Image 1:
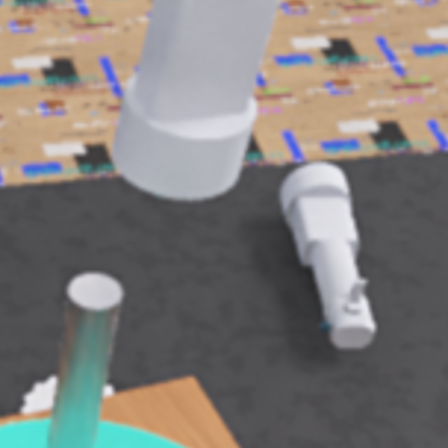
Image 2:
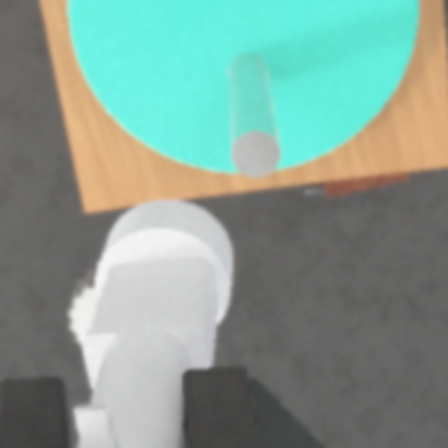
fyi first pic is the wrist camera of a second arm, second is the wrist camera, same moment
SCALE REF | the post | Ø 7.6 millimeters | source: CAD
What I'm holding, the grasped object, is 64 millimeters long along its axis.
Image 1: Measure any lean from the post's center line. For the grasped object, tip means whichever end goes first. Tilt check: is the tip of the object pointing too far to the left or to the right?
left
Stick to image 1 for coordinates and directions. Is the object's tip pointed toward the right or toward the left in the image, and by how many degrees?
Toward the left, 3°
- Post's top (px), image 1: (95, 291)
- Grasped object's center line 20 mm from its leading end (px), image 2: (154, 326)
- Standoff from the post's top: 13.1 mm
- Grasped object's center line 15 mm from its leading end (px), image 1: (198, 67)
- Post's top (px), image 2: (256, 154)
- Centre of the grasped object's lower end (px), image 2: (169, 256)
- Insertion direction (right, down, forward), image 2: [0.01, -0.51, 0.86]
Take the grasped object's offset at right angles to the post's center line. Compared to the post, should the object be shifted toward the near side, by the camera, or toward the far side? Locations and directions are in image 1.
Toward the near side, 14.8 mm.
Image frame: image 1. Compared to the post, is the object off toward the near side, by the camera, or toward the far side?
Toward the far side, 14.8 mm.
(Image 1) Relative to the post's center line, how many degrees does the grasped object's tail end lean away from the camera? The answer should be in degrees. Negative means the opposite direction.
+1
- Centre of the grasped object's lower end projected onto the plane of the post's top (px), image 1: (160, 235)
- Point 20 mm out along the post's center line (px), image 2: (261, 207)
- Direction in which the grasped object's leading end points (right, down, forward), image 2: [0.06, -0.51, 0.86]
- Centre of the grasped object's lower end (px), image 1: (174, 161)
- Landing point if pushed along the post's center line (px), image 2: (172, 219)
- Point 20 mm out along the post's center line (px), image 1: (114, 175)
